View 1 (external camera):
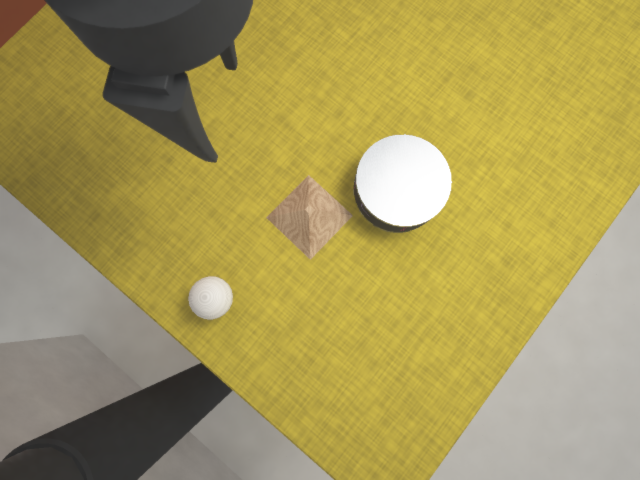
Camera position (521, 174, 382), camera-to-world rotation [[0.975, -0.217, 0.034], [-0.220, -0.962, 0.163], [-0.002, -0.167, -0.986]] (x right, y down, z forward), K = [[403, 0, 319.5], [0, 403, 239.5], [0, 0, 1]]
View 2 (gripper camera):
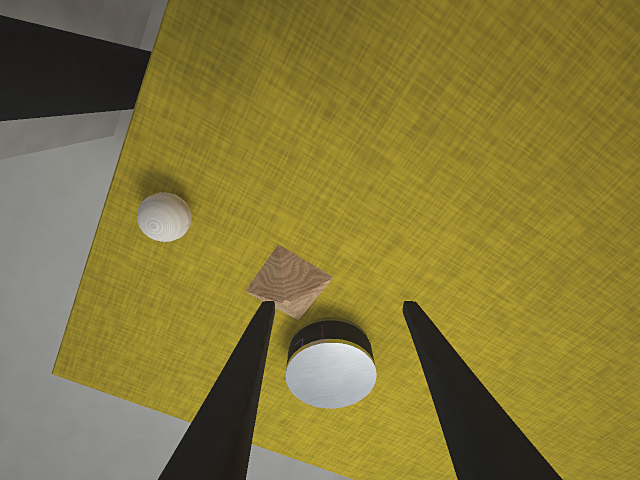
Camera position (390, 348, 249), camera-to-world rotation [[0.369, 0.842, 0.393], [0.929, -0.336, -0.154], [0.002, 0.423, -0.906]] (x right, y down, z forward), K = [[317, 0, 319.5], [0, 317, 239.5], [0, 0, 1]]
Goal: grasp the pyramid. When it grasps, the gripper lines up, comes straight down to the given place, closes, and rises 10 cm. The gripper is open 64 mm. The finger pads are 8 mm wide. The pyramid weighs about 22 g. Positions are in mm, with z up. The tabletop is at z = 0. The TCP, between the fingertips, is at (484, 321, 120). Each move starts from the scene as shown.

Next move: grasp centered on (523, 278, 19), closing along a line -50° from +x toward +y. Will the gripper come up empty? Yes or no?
Yes

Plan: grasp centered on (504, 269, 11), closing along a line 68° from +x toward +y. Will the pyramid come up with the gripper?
No.
